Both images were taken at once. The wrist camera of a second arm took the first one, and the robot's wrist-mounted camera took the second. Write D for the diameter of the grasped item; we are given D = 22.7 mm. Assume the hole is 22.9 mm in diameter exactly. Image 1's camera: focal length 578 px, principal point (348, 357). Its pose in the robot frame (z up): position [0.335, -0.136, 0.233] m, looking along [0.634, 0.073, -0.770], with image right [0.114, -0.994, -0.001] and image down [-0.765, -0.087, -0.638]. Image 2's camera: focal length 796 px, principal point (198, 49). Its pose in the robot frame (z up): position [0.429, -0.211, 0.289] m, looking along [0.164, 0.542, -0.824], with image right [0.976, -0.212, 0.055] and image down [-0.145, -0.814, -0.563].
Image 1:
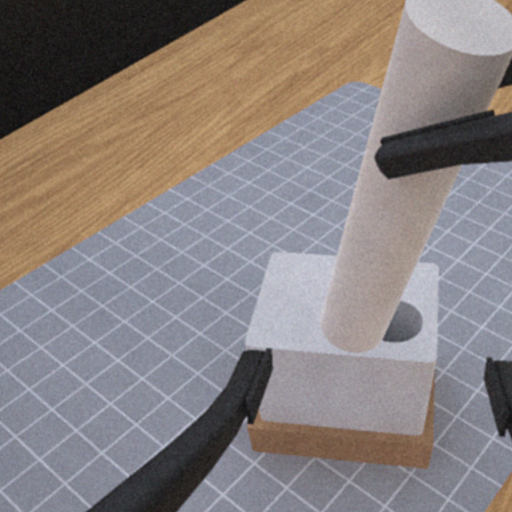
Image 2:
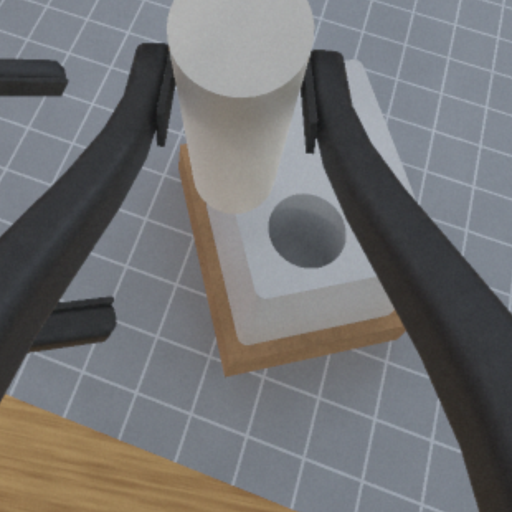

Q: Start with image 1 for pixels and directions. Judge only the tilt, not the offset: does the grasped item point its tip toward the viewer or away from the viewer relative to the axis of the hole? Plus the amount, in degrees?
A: Away, 8 deg
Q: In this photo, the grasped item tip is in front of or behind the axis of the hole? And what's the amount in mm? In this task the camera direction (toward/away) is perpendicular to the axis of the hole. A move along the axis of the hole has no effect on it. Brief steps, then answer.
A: Image 1: tip at (352, 324), hole at (393, 320)
Image 2: tip at (234, 172), hole at (307, 230)
Let g be the gap along the axis, d the offset away from image 1's camera, and s the offset to the right in image 1
s ≈ -14.7 mm
In image 1 it looks -2.4 mm out along the axis: 0.69 g + 0.72 d + 0.03 s = -2.4
In image 2 it looks -24.5 mm across the axis (right is positive): 0.75 d + 0.67 s = -24.5
Solving: g = 17.5 mm, d = -19.5 mm
So: In front, 19.5 mm
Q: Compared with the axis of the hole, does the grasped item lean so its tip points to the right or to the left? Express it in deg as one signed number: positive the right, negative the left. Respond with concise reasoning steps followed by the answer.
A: Tip at (352, 324)
50 mm back along its center line: (389, 223)
If it were straight, that would be at (353, 200)
The difference has a component of 36.8 px to the right
At about 3.66 px/mm, that's 36.8 / 3.66 = 10.1 mm
Its rear end leans asin(10.1 / 50) = 12° that way, so its tip points to the left
So: -12
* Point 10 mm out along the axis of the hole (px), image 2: (313, 216)
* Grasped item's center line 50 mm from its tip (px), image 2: (236, 124)
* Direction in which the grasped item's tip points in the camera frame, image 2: [0.03, 0.36, 0.93]
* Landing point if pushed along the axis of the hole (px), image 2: (228, 199)
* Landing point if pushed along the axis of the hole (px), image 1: (352, 357)
